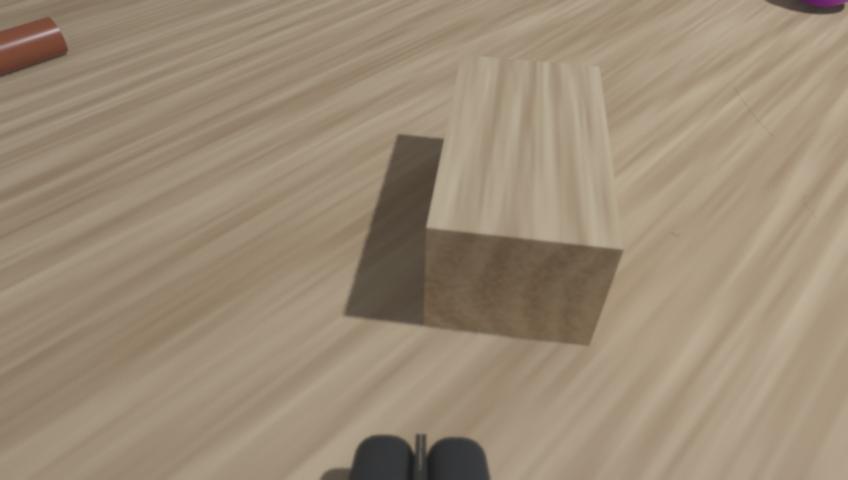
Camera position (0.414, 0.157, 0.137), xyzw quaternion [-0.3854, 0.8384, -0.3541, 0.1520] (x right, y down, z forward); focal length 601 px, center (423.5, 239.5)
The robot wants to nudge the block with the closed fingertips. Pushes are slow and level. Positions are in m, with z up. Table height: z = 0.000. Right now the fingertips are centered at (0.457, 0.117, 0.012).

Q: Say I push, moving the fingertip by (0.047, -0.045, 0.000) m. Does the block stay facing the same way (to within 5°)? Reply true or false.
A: false

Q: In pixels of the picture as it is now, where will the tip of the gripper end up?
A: (433, 245)

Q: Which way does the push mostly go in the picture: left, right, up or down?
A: up

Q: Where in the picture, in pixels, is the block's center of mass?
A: (518, 185)

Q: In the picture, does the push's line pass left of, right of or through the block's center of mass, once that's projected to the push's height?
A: Left of it
